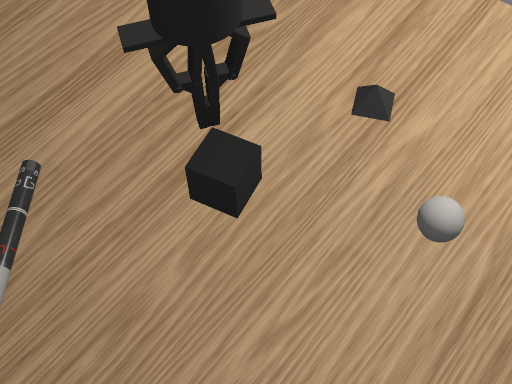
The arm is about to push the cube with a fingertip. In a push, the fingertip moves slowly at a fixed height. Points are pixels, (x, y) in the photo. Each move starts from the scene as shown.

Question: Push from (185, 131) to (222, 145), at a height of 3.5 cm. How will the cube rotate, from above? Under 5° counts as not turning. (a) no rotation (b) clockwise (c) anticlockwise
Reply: b

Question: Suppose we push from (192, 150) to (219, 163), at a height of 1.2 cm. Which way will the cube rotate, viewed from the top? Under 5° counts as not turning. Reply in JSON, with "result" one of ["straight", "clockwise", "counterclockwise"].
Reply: {"result": "clockwise"}

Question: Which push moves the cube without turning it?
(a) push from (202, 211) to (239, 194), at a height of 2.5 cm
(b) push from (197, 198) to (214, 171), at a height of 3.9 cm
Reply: (b)

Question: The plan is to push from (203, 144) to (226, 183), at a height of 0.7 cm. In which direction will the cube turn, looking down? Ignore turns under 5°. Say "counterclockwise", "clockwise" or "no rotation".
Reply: clockwise

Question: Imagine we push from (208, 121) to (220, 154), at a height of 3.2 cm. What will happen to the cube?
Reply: It slides along with almost no turn.
